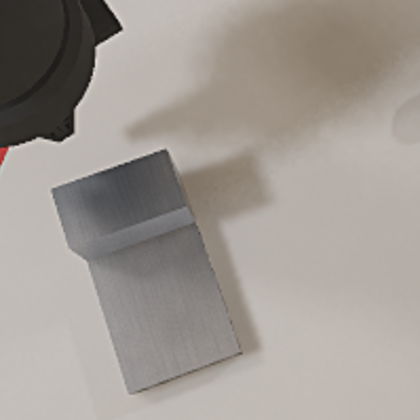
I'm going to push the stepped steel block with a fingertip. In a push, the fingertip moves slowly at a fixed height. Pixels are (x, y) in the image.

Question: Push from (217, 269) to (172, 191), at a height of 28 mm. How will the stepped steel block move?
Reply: It slides, and turns counterclockwise by about 20° (seen from above).
